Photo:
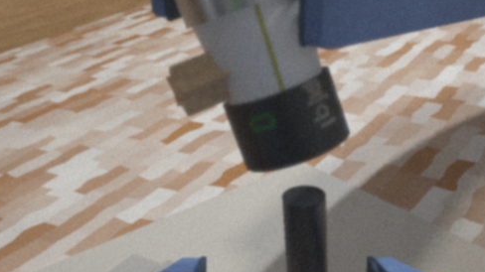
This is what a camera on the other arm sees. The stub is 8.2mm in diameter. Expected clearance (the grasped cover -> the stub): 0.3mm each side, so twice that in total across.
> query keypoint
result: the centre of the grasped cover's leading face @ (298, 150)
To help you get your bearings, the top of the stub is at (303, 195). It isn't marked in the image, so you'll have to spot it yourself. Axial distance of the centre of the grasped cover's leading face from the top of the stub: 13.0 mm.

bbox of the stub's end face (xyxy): [281, 185, 325, 206]
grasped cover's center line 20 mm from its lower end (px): (256, 34)
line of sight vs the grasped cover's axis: 76.6°
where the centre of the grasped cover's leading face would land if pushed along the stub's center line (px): (301, 218)
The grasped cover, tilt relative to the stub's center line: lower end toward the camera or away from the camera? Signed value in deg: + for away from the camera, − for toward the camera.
-11.2
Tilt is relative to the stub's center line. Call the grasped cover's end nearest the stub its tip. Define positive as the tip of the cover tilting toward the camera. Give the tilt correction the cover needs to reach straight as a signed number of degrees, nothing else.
-11.2
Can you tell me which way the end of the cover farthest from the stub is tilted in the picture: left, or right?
Left
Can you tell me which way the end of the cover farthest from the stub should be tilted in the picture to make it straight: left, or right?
Right
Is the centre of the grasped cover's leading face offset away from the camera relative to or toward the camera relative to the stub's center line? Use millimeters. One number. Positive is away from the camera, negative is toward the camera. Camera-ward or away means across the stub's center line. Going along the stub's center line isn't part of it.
-8.0
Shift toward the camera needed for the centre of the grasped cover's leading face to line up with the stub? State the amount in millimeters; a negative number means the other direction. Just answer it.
-8.0
